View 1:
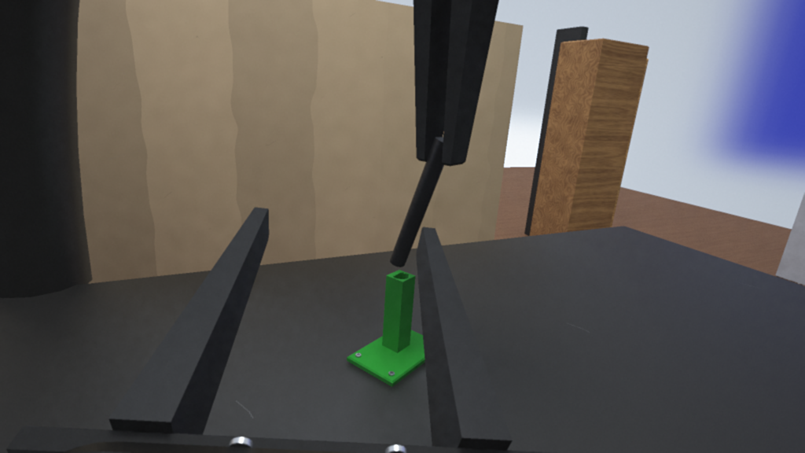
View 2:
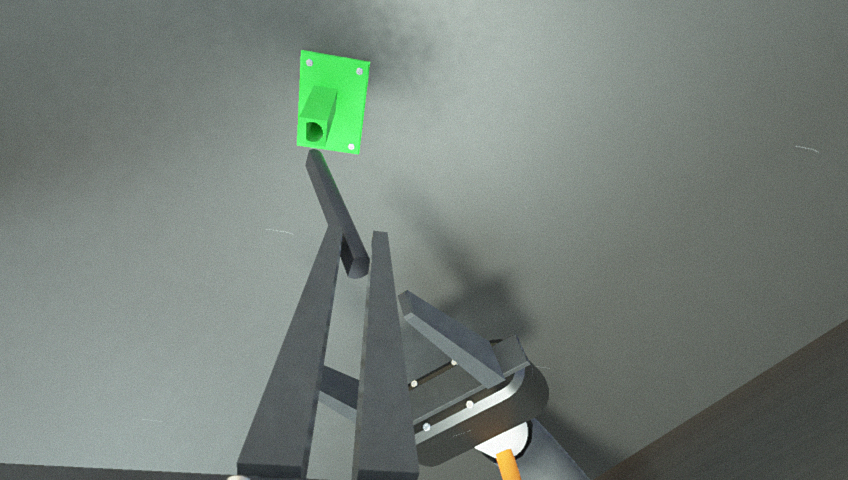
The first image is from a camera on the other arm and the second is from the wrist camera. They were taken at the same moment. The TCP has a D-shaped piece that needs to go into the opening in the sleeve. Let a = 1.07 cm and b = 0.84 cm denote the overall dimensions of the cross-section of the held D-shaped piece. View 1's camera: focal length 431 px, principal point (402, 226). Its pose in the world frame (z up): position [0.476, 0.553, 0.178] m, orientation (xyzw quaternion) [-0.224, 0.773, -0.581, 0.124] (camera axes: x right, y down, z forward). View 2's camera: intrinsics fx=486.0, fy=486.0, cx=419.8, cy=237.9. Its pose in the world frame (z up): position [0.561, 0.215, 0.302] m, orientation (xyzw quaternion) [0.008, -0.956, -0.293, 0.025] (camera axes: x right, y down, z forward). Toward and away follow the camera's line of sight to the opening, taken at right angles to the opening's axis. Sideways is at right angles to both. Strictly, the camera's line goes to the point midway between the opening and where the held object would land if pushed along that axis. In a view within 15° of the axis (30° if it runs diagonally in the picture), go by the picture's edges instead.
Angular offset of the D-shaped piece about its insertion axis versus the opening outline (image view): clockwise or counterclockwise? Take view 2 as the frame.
clockwise
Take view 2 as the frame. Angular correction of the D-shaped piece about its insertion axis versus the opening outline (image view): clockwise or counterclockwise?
counterclockwise
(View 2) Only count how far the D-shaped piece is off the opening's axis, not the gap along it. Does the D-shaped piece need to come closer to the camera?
Yes.
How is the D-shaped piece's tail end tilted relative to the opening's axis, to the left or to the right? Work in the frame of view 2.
right
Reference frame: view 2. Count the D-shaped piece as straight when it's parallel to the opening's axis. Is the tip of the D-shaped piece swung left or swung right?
It's swung left.
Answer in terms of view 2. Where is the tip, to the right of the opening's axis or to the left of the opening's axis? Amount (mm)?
right, 4.6 mm
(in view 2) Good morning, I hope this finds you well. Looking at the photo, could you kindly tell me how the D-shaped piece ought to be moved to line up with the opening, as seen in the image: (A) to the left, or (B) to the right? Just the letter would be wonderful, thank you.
A
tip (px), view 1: (397, 262)
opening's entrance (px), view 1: (401, 275)
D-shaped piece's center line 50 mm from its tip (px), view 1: (422, 197)
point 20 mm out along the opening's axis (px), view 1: (402, 248)
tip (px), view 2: (312, 158)
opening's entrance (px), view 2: (312, 132)
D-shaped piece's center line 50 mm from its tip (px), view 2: (335, 213)
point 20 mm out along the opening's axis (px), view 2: (306, 147)
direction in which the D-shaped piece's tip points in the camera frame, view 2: [-0.36, -0.59, 0.72]
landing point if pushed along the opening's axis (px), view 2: (316, 148)
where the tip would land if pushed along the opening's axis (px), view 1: (396, 280)
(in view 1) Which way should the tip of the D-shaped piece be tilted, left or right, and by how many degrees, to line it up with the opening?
Right, 14.2 degrees
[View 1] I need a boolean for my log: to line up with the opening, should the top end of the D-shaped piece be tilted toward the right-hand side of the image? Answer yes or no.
no
